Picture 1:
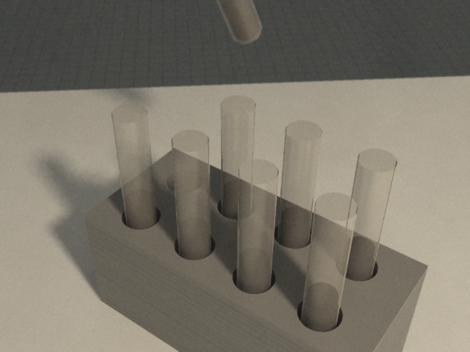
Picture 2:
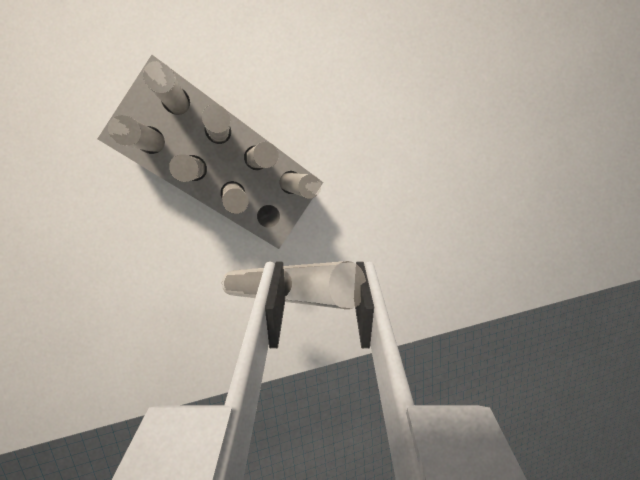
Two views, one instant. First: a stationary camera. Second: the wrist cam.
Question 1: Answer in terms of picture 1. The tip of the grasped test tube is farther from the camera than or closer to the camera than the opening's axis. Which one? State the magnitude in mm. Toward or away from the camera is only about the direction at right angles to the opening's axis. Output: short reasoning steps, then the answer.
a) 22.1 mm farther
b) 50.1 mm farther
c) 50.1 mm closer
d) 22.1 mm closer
Leading end at (247,33), opening at (184,181)
Gap along the axis ≈ 55.8 mm
Pushed straight in, it lands at (244,148)
Its miss has a component of 31.8 px farther from the camera
Scale that way ≈ 1.44 px/mm
Offset = 31.8 / 1.44 = 22.1 mm
=> a
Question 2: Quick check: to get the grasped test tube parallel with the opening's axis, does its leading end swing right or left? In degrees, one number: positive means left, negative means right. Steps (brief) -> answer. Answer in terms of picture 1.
Leading end at (247,33)
10 mm back along its center line: (240,14)
If it were straight, that would be at (248,8)
The difference has a component of 8.6 px left
At about 2.66 px/mm, that's 8.6 / 2.66 = 3.2 mm
Its rear end leans asin(3.2 / 10) = 19° that way, so its leading end points right
=> 19
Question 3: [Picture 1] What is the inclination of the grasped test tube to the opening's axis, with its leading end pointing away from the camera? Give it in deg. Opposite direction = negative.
17
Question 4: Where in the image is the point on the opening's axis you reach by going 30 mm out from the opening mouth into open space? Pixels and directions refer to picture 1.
(181,121)
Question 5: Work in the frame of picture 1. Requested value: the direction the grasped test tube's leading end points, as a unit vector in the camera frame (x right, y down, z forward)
[0.31, 0.52, 0.80]
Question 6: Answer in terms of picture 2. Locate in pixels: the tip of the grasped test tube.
(233,282)
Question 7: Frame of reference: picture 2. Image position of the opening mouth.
(268,216)
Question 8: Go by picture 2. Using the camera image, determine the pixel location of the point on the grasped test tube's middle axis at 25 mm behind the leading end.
(253,283)
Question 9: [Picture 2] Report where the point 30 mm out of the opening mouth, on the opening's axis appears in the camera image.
(275,224)
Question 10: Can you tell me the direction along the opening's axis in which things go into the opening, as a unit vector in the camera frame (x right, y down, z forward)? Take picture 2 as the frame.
[-0.29, -0.22, 0.93]
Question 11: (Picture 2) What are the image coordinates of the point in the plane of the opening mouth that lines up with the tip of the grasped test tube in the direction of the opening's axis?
(230,253)
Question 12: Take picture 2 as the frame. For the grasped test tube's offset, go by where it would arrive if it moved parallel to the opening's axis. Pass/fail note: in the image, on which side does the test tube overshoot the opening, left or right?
Left
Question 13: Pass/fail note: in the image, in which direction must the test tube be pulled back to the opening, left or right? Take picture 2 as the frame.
Right
